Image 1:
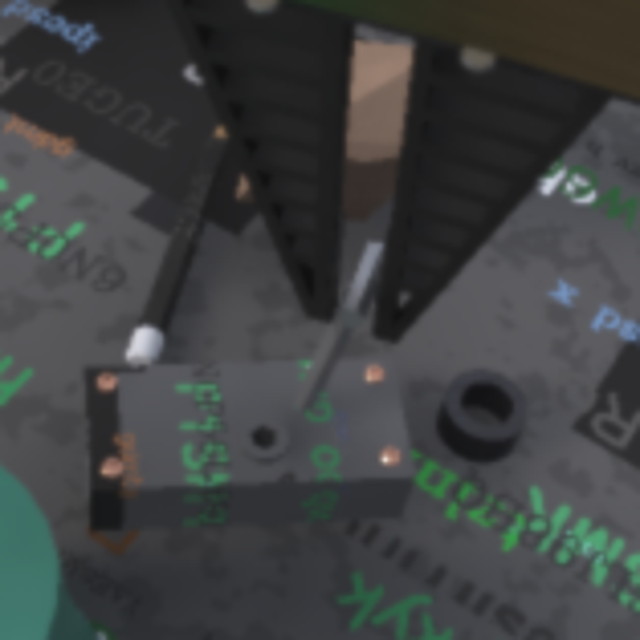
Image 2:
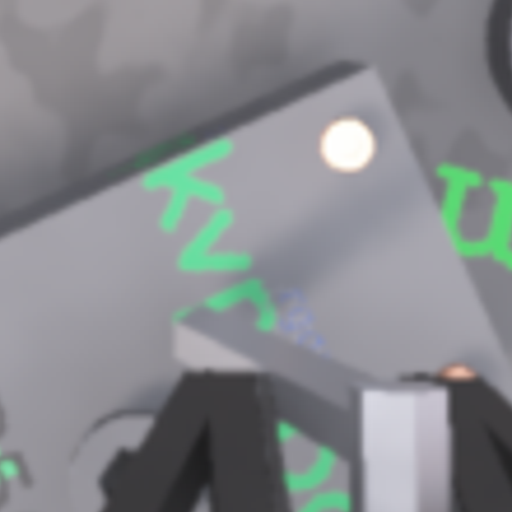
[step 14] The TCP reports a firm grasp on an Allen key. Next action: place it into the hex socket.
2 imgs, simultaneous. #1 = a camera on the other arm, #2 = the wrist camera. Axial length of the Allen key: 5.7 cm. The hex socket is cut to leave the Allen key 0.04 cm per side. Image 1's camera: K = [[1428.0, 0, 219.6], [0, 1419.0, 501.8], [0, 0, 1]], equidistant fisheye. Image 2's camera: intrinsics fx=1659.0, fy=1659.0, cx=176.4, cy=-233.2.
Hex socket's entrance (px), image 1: (264, 437)
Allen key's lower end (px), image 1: (303, 403)
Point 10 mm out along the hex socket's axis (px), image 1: (268, 413)
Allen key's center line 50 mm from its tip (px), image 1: (369, 271)
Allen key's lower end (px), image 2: (201, 337)
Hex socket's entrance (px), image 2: (135, 484)
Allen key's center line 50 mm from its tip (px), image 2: (378, 429)
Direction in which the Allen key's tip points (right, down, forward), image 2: [-0.21, 0.21, 0.95]
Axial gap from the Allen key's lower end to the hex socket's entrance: 1 mm
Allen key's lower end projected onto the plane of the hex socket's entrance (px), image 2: (200, 336)
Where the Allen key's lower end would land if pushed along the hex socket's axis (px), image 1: (303, 404)

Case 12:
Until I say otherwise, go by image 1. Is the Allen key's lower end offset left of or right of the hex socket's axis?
Right

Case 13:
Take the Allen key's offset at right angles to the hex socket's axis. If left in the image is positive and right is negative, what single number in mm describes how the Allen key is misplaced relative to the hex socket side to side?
-8 mm

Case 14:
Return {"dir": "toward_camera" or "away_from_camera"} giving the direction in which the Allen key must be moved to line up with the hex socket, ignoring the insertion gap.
{"dir": "toward_camera"}

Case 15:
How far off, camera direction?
12 mm too far from the camera.

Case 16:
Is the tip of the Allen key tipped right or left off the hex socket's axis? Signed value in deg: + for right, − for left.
-9

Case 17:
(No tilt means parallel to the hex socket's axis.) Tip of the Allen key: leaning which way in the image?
Left

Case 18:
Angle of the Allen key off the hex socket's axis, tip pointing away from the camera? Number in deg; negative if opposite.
-3

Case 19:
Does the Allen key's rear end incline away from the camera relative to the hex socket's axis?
Yes

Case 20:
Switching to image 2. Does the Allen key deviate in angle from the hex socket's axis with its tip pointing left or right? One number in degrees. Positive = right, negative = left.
-9

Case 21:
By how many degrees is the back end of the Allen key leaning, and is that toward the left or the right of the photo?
9°, toward the right.
